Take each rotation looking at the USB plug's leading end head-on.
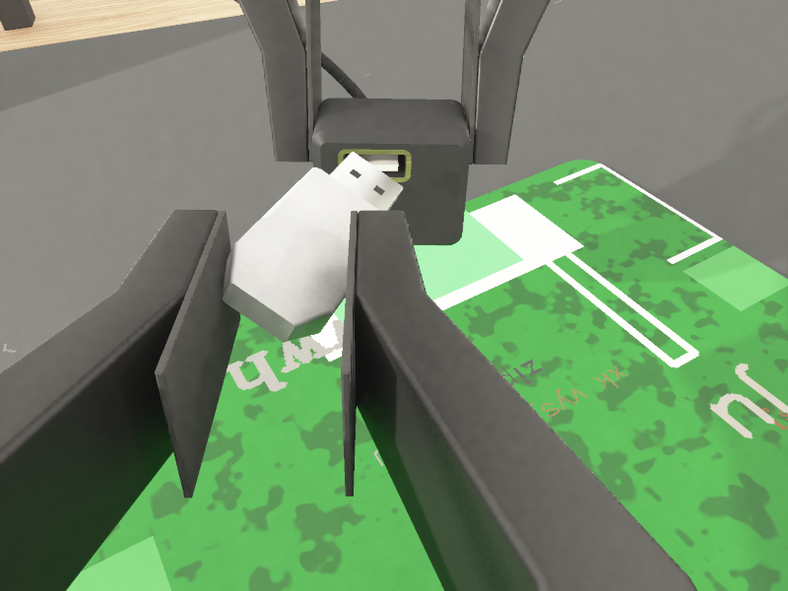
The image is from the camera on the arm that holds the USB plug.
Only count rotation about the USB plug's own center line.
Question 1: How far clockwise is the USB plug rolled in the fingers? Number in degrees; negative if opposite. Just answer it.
-28
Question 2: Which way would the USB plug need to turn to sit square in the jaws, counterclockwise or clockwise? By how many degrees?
28 degrees clockwise
